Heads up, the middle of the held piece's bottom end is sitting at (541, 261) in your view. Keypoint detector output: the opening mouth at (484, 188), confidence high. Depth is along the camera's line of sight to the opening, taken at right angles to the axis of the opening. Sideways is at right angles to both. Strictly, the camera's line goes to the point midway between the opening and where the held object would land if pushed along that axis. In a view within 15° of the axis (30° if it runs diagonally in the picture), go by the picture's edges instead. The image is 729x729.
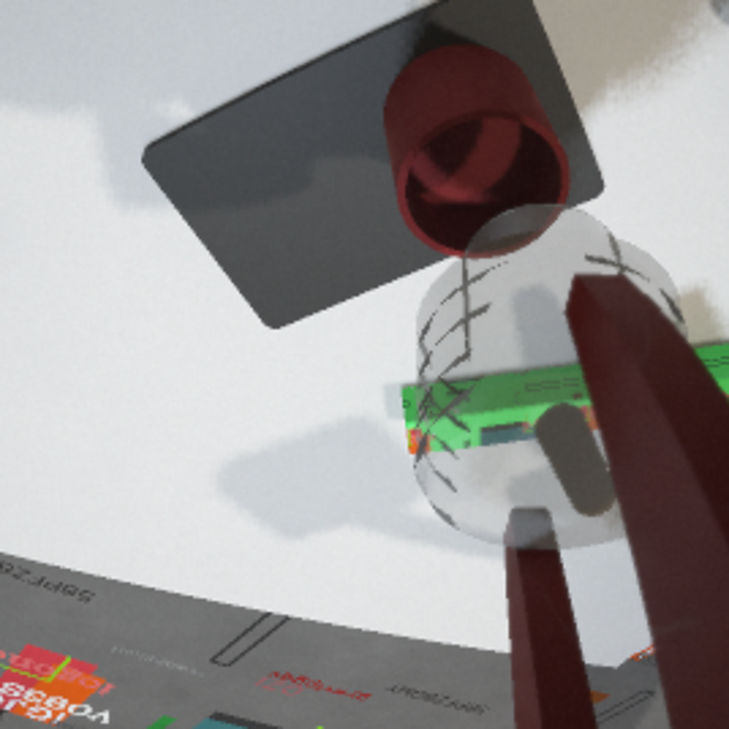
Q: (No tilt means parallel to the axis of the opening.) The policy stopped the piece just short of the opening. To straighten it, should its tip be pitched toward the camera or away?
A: Its tip should be pitched away from the camera.
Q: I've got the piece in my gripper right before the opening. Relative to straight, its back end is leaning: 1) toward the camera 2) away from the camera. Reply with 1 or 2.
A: 2
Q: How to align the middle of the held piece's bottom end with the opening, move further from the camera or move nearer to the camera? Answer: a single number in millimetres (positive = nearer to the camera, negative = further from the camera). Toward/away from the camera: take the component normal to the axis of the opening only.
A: -0.4
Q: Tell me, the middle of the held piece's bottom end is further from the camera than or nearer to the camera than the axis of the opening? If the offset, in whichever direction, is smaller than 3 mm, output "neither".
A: neither
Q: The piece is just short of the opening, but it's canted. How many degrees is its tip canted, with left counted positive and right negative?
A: -8°
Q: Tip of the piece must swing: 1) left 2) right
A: 1
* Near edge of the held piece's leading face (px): (522, 206)
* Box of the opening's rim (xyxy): [405, 118, 561, 252]
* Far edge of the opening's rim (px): (505, 247)
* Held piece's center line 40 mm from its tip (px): (561, 437)
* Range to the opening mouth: 19.4 cm
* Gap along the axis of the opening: 29.7 mm
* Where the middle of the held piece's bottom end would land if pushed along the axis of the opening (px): (510, 177)
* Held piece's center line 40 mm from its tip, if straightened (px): (592, 416)
